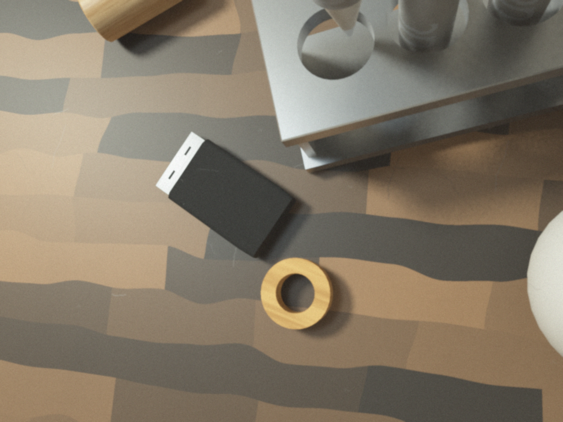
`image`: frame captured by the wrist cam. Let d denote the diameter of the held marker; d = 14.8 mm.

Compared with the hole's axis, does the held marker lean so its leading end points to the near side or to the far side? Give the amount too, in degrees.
0°
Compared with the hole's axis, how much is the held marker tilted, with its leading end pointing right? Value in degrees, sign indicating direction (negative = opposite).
0
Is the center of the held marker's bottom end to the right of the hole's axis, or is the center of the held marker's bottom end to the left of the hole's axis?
right
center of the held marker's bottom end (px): (349, 34)
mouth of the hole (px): (335, 42)
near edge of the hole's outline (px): (343, 78)
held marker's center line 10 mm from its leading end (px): (346, 16)
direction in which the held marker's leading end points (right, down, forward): [0.21, 0.12, 0.97]
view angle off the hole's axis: 25°
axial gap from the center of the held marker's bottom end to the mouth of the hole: 3 mm
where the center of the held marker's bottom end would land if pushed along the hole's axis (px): (350, 39)
